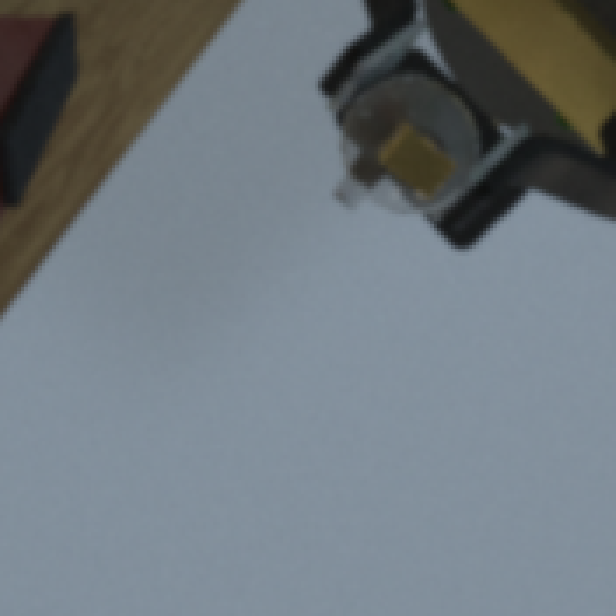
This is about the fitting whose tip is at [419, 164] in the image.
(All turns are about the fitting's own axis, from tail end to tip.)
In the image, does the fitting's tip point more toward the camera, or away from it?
toward

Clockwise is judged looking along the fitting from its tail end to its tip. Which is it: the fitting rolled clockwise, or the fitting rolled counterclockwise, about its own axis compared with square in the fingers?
clockwise
